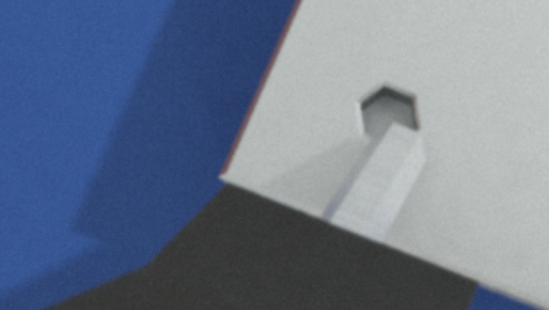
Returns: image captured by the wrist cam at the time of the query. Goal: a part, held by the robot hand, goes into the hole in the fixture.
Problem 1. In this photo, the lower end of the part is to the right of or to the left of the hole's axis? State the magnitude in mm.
1 mm right
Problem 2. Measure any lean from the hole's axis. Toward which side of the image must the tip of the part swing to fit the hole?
Left
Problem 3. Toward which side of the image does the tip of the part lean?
Right
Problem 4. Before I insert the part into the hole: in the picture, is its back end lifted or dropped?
Dropped
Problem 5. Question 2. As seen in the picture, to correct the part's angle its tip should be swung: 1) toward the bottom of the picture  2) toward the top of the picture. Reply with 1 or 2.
1
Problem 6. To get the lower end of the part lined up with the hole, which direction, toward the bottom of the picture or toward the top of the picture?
Up
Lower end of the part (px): x=399, y=148
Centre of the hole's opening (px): x=388, y=114
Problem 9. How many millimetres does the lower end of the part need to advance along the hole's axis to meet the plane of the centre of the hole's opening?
Unclear from nearly end-on: roughly 0 to 11 mm. A side view would help.
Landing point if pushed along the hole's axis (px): x=399, y=149
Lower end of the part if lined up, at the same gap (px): x=388, y=113
